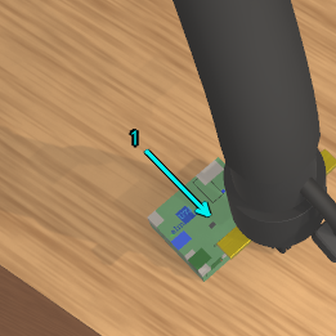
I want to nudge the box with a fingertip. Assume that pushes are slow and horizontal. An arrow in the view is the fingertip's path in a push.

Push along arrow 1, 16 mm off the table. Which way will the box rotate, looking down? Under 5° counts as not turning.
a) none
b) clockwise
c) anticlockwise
a
